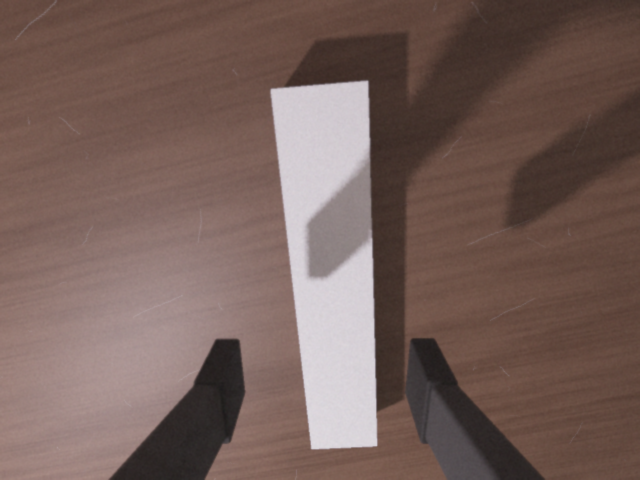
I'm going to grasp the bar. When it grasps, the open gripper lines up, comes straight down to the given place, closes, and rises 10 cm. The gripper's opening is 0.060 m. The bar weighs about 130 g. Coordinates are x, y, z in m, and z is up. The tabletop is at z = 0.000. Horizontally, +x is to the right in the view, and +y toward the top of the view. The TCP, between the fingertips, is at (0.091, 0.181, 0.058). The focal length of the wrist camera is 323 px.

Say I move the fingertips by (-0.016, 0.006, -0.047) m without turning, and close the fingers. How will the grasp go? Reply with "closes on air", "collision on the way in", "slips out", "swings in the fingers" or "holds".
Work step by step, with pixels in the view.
Open fingertips: (231, 290) and (352, 289)
Their height above the table: 0.011 m
Way in: a finger hits the bar at (356, 321).
Answer: collision on the way in

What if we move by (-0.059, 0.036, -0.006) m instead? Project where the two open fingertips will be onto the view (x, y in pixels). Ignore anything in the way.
(70, 269) and (242, 268)

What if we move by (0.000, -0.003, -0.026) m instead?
(257, 331) and (392, 331)

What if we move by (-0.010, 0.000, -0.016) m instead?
(227, 339) and (372, 339)

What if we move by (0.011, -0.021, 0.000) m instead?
(275, 411) and (430, 411)
